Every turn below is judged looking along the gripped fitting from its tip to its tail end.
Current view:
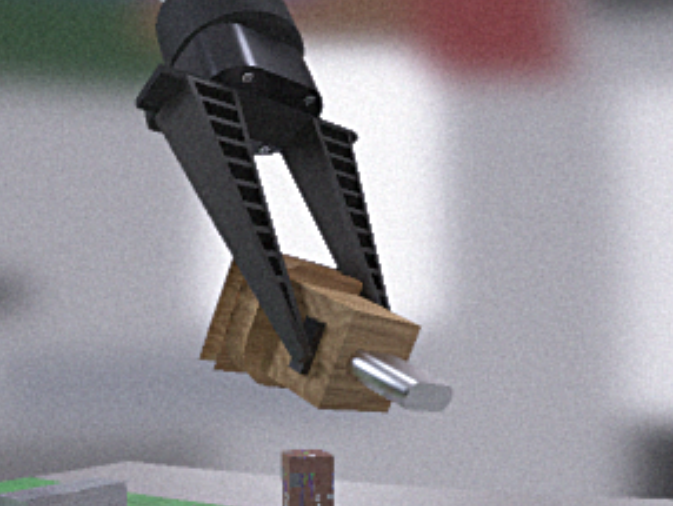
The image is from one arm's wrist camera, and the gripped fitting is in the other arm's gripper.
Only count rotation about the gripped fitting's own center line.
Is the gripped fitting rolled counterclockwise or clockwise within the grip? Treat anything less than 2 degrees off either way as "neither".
Clockwise
